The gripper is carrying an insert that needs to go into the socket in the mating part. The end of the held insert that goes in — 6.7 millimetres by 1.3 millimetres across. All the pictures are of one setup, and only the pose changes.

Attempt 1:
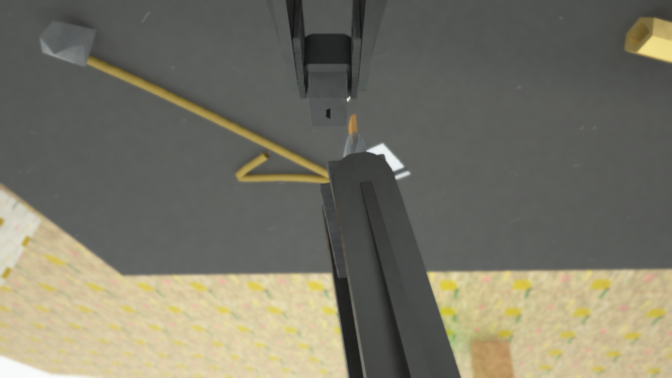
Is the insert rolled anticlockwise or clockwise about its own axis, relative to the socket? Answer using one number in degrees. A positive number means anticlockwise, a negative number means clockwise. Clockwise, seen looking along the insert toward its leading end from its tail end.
-8

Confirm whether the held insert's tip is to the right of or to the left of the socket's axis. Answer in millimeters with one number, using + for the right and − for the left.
+7.5

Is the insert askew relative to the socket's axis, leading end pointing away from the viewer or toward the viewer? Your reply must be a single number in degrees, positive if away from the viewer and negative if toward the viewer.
+21
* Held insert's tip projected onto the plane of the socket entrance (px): (351, 113)
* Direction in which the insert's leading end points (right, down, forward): [-0.03, -0.77, 0.64]

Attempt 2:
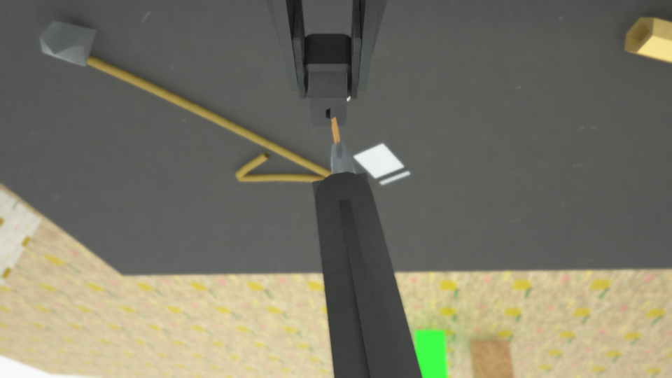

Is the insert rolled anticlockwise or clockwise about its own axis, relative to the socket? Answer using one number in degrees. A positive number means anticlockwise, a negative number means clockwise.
0

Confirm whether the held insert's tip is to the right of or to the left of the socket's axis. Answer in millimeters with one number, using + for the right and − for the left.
+1.8

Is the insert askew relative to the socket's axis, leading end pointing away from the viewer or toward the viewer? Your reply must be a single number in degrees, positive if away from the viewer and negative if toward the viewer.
+1

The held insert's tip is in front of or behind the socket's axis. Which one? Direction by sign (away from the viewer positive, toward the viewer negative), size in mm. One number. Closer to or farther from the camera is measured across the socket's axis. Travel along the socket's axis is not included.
+0.1
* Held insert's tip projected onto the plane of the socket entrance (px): (333, 113)
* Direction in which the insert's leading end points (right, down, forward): [-0.17, -0.93, 0.33]

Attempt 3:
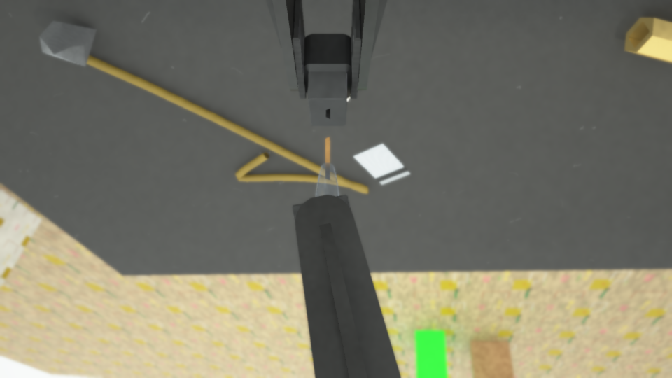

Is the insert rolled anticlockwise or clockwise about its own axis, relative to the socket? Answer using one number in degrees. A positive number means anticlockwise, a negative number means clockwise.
0

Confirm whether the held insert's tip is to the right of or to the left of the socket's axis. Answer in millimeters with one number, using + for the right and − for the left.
0.0

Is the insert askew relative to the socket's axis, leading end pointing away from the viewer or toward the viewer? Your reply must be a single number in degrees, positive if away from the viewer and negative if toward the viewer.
0

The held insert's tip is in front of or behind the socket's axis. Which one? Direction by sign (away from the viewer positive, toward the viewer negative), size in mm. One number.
0.0
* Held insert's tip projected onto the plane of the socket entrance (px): (328, 113)
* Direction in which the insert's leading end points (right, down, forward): [0.00, -0.95, 0.32]

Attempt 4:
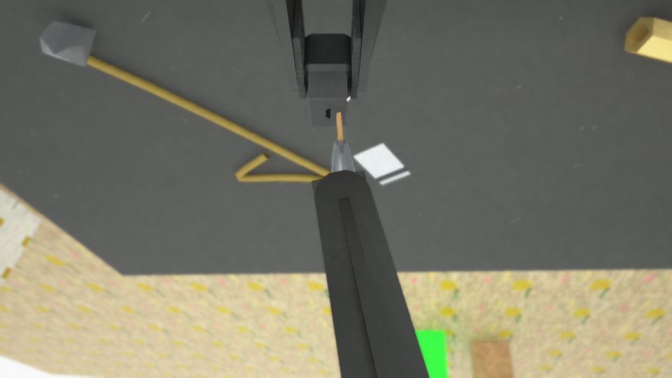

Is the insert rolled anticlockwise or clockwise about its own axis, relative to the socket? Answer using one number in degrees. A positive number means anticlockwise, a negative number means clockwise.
0

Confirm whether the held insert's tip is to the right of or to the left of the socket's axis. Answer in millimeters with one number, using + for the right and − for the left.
+3.3

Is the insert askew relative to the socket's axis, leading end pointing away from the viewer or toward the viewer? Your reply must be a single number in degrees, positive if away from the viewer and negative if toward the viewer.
-13

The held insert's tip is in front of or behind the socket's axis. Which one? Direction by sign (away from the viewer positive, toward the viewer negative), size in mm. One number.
-3.4
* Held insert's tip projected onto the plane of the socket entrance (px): (338, 108)
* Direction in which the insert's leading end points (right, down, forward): [-0.08, -0.99, 0.10]
